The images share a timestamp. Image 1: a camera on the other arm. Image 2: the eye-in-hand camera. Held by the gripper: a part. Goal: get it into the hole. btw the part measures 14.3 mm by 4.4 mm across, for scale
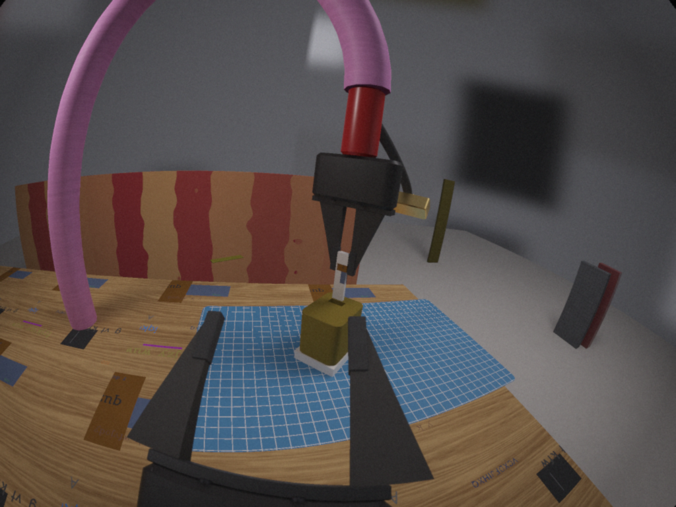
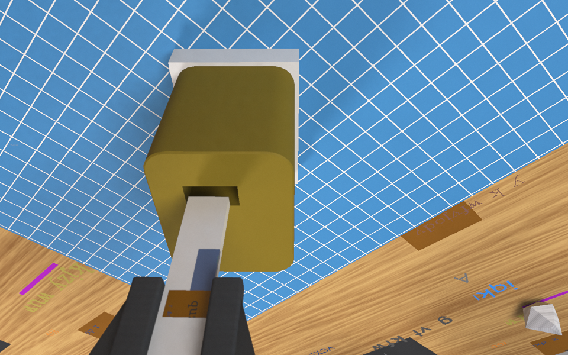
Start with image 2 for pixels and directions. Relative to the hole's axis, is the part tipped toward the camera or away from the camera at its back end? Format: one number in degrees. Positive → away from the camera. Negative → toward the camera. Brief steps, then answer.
If it were straight, the part would be seen about 47° from end-on
It's seen about 47° from end-on
Its back end leans 47 - 47 = 0°
Answer: 0
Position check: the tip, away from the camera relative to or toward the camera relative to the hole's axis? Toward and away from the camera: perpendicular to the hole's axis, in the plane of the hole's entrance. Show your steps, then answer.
Image 2: tip at [209, 199], hole at [211, 196]
Image 1: tip at [337, 299], hole at [336, 302]
Let g be the gap along the axis, d the offset away from image 2's camera, and s the offset to the right in image 2
s ≈ -0.4 mm
In image 2 it looks 1.2 mm out along the axis: 0.73 g + 0.69 d = 1.2
In image 1 it looks 3.7 mm out along the axis: 0.88 g - 0.37 d - 0.31 s = 3.7
Solving: g = 3.3 mm, d = -1.8 mm
Answer: toward
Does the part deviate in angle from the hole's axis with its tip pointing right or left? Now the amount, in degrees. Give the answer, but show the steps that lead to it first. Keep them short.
Tip at [209, 199]
50 mm back along its center line: [182, 329]
If it were straight, that would be at [183, 328]
The difference has a component of 1.1 px left
At about 3.66 px/mm, that's 1.1 / 3.66 = 0.3 mm
Its back end leans asin(0.3 / 50) = 0° that way
Answer: 0 degrees
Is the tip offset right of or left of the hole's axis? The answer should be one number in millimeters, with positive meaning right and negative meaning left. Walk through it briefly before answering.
Tip at [209, 199], hole at [211, 196]
Gap along the axis ≈ 3.3 mm
Pushed straight in, it lands at [211, 192]
Its miss has a component of 1.1 px left
Scale that way ≈ 2.75 px/mm
Offset = 1.1 / 2.75 = 0.4 mm
Answer: -0.4
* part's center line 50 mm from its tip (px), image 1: [342, 262]
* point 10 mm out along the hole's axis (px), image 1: [337, 295]
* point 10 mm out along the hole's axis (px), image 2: [207, 216]
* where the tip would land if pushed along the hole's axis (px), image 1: [337, 301]
